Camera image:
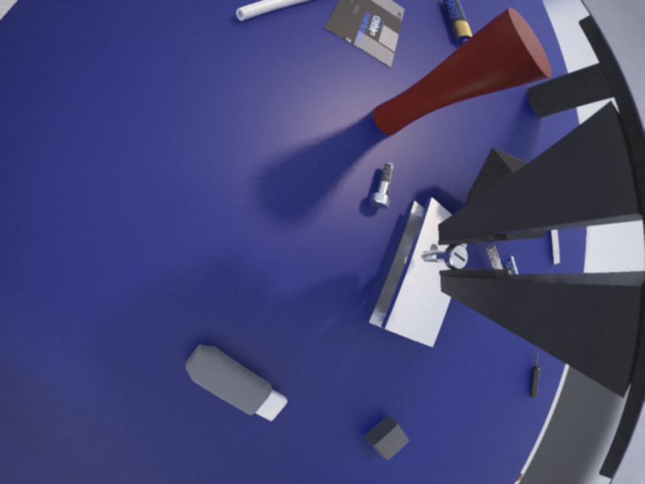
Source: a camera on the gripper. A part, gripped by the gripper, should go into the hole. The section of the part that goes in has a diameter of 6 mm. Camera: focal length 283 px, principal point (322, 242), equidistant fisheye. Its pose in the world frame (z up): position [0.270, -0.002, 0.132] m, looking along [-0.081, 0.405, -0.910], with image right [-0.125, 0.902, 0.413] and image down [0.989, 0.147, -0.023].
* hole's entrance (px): (434, 249)
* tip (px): (425, 256)
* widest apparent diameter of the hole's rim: 13 px
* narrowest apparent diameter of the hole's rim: 8 px
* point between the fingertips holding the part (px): (445, 257)
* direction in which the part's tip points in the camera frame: [-0.28, 0.03, 0.96]
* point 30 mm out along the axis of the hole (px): (476, 249)
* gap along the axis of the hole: 6.9 mm
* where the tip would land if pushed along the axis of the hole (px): (416, 256)
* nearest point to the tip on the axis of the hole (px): (442, 249)

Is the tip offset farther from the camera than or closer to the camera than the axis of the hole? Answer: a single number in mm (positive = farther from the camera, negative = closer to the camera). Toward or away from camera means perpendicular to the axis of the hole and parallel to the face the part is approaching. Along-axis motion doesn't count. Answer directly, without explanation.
-13.9

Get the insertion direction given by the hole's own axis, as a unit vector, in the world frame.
[0.00, 0.00, -1.00]

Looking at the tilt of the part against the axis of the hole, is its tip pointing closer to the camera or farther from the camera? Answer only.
farther

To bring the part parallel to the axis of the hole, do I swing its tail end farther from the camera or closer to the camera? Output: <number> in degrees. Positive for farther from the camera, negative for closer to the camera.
8

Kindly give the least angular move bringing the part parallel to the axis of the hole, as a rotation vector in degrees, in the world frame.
[-8, -1, 0]
